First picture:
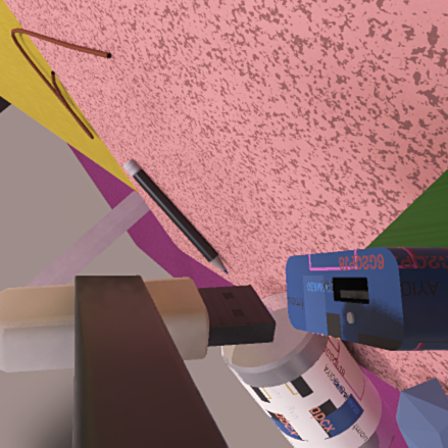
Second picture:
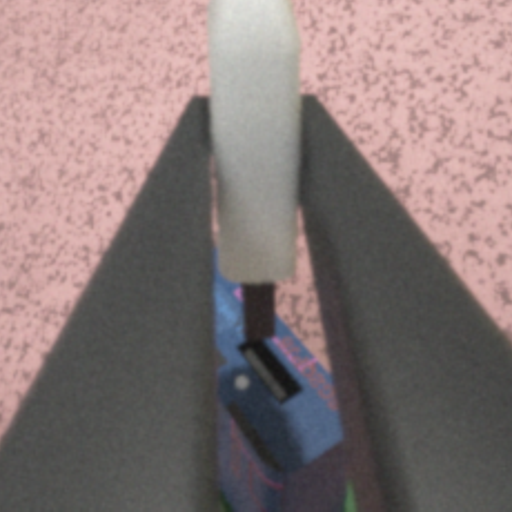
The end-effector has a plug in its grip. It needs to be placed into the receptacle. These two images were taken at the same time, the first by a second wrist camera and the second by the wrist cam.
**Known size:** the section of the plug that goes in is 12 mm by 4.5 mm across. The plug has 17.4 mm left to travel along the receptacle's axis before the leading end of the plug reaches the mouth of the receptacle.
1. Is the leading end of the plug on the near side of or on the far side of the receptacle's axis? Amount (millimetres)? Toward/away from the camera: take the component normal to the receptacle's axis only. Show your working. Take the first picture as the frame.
The first picture: tip at [262, 312], receptacle at [349, 289]
The second picture: tip at [256, 304], receptacle at [268, 367]
Let g be the gap along the axis, d the offset away from the first picture's camera, and s the offset downward in the first picture
s ≈ 4.0 mm
In the first picture it looks 14.6 mm out along the axis: 0.88 g + 0.48 d - 0.01 s = 14.6
In the second picture it looks -2.2 mm across the axis (right is positive): -0.67 d - 0.74 s = -2.2
Solving: g = 17.3 mm, d = -1.1 mm
Final answer: 1.1 mm to the near side
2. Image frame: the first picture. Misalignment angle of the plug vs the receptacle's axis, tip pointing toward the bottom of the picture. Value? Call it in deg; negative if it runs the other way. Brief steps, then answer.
Tip at [262, 312]
30 mm back along its center line: [100, 322]
If it were straight, that would be at [100, 313]
The difference has a component of 9.6 px toward the bottom of the picture
At about 5.61 px/mm, that's 9.6 / 5.61 = 1.7 mm
Its rear end leans asin(1.7 / 30) = 3° that way, so its tip points toward the top of the picture
Final answer: -3
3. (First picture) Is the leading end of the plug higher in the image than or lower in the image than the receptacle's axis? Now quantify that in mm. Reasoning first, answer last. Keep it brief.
Tip at [262, 312], receptacle at [349, 289]
Gap along the axis ≈ 17.4 mm
Pushed straight in, it lands at [354, 311]
Its miss has a component of 21.9 px toward the bottom of the picture
Scale that way ≈ 5.47 px/mm
Offset = 21.9 / 5.47 = 4.0 mm
Final answer: 4.0 mm lower
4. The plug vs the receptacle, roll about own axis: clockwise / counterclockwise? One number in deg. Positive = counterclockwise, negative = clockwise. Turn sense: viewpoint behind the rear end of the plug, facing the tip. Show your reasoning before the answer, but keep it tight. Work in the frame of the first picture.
Across its tip, its midline runs from [261, 322] to [263, 301]
Matched to the receptacle, that would run from [263, 324] to [260, 299]
So it's rolled about 32° clockwise
Final answer: -32
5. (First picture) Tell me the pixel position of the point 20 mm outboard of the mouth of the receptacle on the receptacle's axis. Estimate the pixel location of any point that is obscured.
[244, 290]
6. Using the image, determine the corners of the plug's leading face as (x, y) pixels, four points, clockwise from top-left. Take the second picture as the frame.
[239, 271], [268, 270], [276, 339], [243, 341]
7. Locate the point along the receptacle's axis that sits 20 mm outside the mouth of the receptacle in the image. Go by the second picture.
[273, 273]
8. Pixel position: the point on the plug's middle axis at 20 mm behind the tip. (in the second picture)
[254, 198]
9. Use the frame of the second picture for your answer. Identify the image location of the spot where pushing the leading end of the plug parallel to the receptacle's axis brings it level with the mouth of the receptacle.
[253, 386]
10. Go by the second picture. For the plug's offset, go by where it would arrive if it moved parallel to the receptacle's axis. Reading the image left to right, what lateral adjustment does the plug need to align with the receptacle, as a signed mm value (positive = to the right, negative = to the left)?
+2.3 mm
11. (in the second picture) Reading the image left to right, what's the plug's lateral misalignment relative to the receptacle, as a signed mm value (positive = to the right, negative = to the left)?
-2.3 mm
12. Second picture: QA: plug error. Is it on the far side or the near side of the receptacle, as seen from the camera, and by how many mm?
Near side, 3.5 mm
